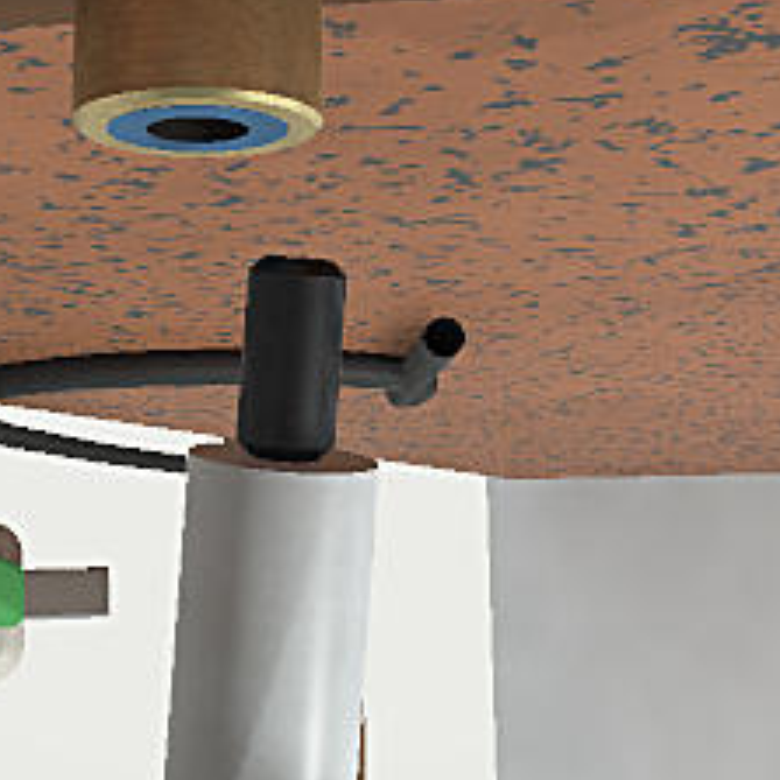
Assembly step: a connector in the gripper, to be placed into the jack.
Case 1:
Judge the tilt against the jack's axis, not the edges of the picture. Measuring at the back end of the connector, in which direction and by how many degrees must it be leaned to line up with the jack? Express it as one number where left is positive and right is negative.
-4°
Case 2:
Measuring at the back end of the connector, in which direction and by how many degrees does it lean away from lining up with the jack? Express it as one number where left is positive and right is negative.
+4°
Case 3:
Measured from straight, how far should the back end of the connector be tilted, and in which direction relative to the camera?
12°, toward the camera
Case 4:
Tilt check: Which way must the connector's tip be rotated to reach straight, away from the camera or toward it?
The tip must be rotated 12° away from the camera.
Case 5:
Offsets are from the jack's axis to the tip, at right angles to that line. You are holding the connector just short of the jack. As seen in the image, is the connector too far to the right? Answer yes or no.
Yes
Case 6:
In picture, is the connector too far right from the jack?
Yes
